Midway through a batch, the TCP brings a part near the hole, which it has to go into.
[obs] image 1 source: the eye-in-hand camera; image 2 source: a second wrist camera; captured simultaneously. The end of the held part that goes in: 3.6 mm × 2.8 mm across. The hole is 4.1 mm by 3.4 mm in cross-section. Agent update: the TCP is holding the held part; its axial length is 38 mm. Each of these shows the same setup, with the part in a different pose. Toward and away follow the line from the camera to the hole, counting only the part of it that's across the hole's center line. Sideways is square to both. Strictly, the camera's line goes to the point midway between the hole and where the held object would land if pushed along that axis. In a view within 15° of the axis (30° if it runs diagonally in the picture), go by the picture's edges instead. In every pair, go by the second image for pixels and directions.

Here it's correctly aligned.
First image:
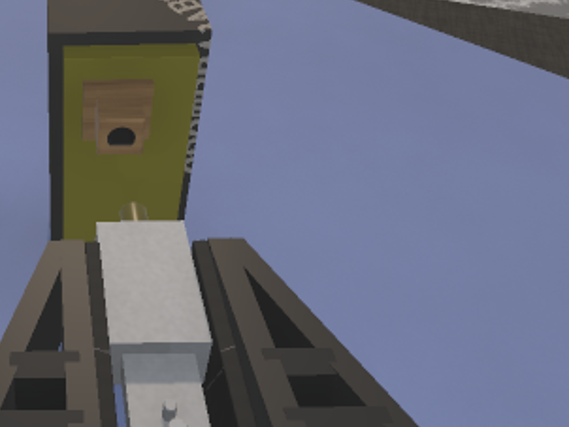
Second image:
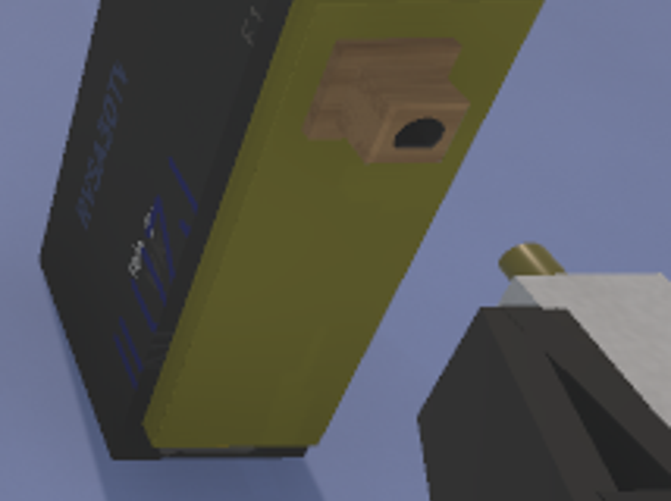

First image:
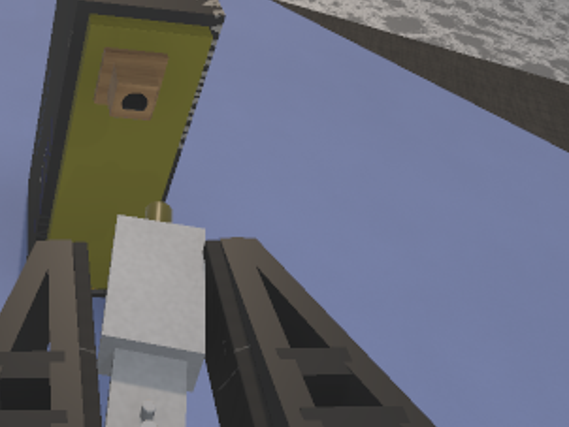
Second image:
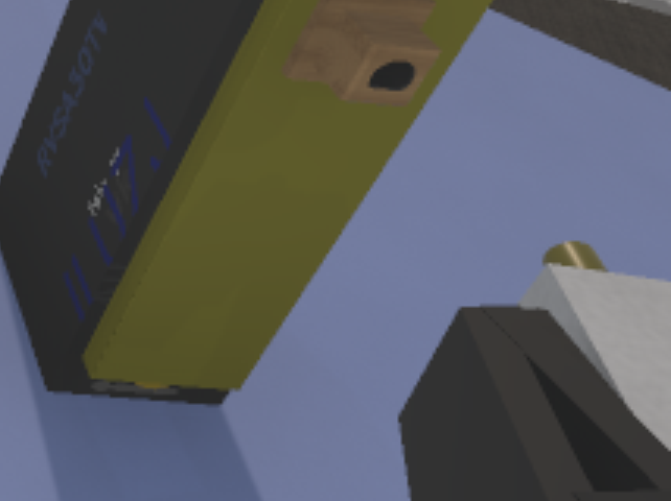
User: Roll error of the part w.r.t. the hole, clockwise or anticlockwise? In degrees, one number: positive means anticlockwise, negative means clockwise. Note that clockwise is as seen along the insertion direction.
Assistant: 5

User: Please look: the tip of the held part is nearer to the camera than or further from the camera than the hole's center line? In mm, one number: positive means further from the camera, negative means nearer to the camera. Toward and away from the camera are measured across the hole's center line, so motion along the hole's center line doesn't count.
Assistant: -1

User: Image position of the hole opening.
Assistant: [392, 78]

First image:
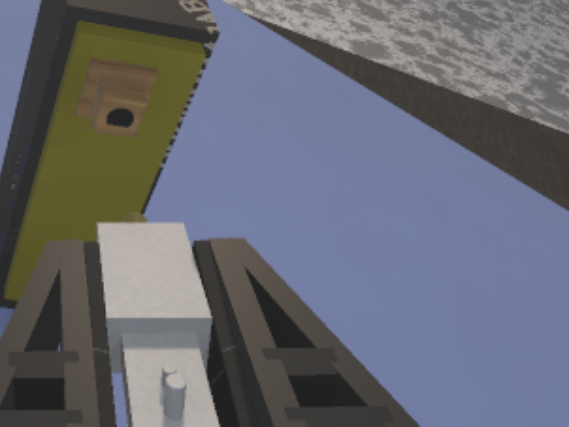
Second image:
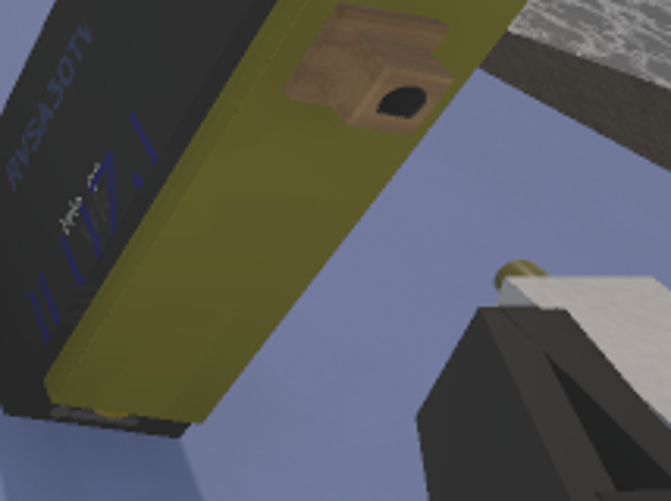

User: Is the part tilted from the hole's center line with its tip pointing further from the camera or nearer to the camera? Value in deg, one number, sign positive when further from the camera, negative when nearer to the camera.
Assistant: 9

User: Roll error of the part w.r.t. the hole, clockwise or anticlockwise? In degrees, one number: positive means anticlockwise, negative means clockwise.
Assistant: 13

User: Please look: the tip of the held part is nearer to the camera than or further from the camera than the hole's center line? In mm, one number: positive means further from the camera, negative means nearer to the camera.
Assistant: 2

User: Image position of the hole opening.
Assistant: [401, 104]

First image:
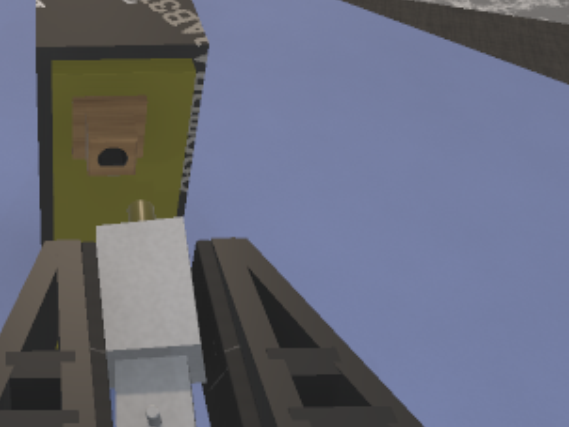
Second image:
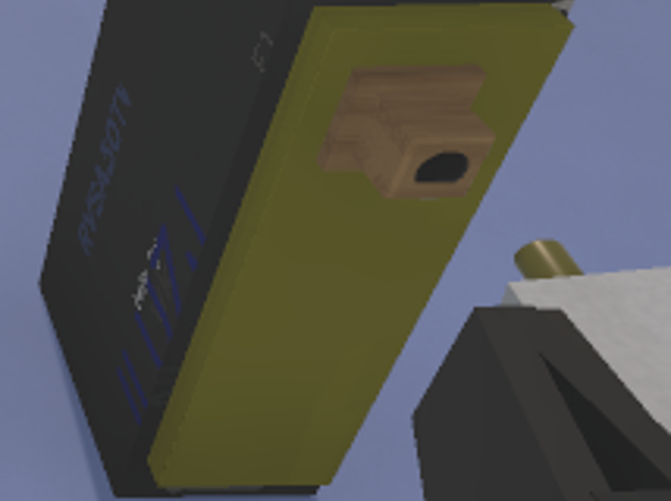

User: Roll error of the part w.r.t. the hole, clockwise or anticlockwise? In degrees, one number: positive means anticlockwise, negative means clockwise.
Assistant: 12

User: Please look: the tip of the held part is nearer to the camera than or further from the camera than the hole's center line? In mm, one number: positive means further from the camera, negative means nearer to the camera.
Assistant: 3

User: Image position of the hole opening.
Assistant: [441, 170]
